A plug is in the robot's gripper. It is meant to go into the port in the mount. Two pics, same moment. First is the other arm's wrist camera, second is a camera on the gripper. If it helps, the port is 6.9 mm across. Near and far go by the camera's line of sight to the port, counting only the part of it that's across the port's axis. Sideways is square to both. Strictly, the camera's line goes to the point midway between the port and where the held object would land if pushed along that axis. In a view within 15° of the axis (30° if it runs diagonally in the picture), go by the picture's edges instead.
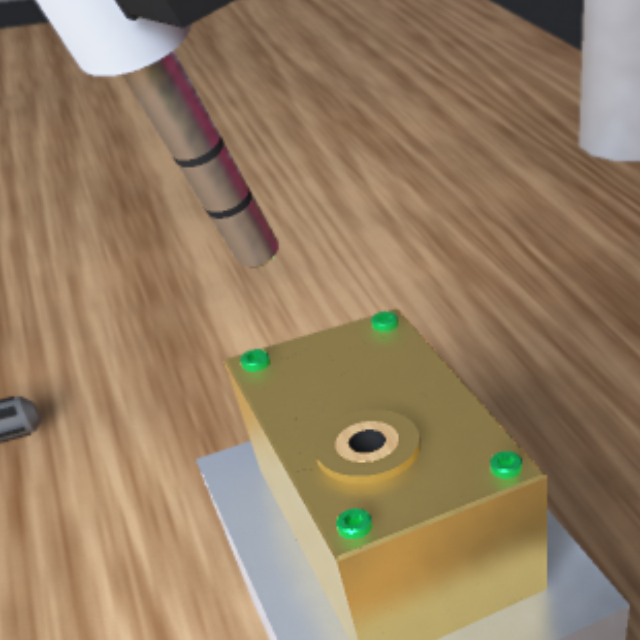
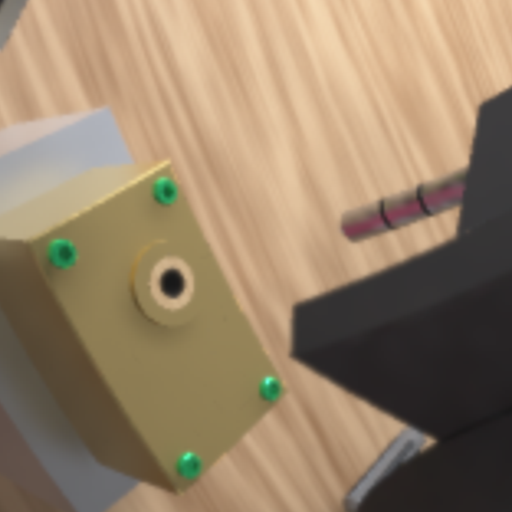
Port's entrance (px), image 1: x=367, y=441
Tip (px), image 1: x=260, y=256
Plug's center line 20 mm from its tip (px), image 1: x=184, y=124
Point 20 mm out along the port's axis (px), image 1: x=348, y=349
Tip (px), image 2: x=346, y=228
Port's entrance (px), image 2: x=172, y=283
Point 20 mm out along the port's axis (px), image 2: x=236, y=287
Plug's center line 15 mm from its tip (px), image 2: x=417, y=203
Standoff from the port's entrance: 43 mm
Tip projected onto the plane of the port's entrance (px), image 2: x=195, y=235
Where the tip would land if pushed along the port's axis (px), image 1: x=320, y=480
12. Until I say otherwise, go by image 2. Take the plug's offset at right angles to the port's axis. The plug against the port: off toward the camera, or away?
away
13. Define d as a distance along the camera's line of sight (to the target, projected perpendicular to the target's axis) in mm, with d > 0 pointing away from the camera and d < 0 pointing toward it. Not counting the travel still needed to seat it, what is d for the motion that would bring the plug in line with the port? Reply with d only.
-6
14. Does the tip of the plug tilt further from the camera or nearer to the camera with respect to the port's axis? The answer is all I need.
Nearer
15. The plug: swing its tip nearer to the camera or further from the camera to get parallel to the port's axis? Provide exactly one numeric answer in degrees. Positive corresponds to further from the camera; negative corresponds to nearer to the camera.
9
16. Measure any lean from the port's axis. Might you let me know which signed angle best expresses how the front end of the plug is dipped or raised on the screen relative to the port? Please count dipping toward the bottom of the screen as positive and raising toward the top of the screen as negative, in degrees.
+13°
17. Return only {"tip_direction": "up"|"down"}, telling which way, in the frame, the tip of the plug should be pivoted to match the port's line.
{"tip_direction": "up"}
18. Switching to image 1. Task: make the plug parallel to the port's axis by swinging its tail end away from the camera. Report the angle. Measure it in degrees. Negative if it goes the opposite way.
10
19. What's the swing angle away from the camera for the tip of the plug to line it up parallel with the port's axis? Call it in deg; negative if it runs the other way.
-10
